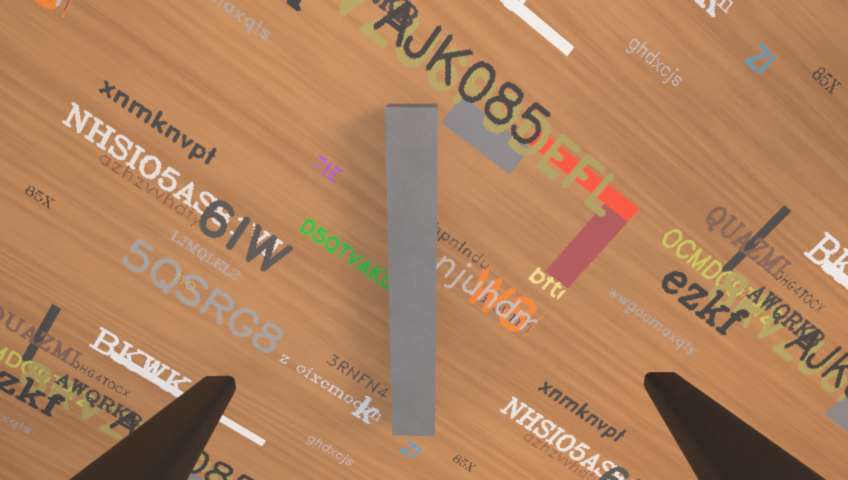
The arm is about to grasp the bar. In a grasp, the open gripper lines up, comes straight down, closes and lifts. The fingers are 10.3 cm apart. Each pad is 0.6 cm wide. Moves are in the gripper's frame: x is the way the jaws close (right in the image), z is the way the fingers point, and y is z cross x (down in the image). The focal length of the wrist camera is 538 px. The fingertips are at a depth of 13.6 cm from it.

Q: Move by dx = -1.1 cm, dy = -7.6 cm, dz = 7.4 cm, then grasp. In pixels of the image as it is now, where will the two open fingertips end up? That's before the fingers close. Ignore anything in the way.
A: (249, 66) and (554, 59)

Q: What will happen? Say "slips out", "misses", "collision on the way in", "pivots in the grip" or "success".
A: misses

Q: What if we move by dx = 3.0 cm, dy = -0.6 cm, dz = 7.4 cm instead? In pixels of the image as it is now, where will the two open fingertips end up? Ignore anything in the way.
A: (380, 257) and (654, 254)

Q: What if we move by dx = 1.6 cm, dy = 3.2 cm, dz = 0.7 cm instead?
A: (315, 467) and (681, 465)

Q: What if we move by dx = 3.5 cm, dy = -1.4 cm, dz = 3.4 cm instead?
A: (382, 281) and (725, 276)

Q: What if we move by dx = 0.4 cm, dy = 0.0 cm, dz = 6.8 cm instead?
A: (310, 280) and (587, 276)

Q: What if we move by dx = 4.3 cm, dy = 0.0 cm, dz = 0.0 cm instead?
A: (402, 382) and (817, 378)

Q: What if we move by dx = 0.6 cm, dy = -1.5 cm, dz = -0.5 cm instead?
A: (243, 341) and (683, 336)
